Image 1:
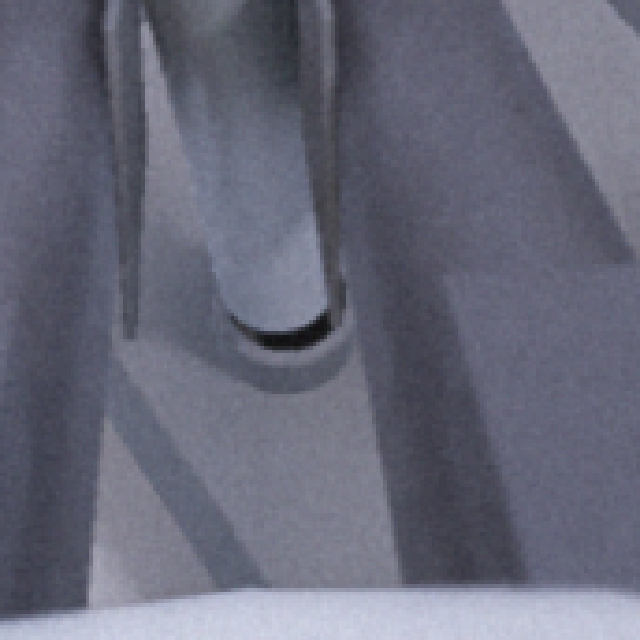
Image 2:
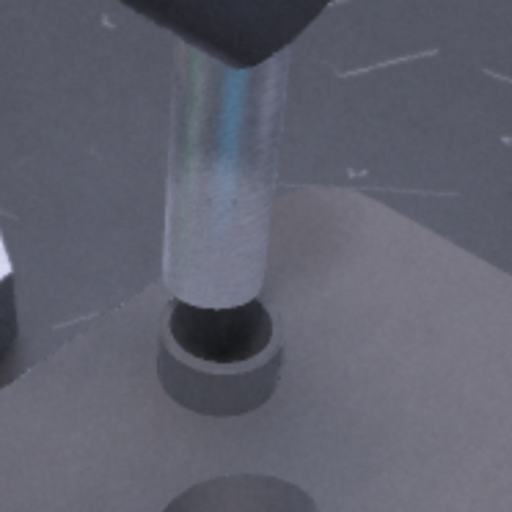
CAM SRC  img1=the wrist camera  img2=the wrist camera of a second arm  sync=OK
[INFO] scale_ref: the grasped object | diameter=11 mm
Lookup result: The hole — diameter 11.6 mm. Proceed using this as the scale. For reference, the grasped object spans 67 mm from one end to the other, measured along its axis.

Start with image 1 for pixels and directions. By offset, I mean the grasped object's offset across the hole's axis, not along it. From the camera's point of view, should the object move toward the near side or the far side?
Toward the far side.
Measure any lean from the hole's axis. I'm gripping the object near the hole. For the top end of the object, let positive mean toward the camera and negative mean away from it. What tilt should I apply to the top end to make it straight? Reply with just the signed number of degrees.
2
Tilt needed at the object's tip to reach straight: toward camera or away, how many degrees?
Away, 2°
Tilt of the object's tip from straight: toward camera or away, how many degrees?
Toward, 2°
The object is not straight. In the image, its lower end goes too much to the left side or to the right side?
right
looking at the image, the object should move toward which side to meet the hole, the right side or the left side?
the right side
